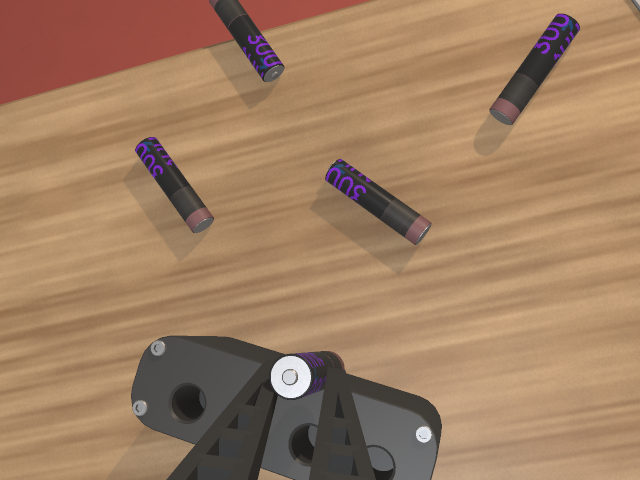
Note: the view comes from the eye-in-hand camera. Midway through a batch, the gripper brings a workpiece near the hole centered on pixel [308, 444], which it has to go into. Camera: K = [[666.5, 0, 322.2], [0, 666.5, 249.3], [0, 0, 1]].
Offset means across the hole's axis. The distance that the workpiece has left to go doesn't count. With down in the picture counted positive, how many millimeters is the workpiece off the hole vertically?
-23.4 mm

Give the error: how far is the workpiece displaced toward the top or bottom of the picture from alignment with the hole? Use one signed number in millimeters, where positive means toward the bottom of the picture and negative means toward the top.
-23.4 mm

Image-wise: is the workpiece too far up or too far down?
Too far up

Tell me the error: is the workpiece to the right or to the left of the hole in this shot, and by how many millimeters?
To the right, 7.8 millimeters

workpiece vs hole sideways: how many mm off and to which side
7.8 mm, right

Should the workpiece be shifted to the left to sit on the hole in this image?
Yes
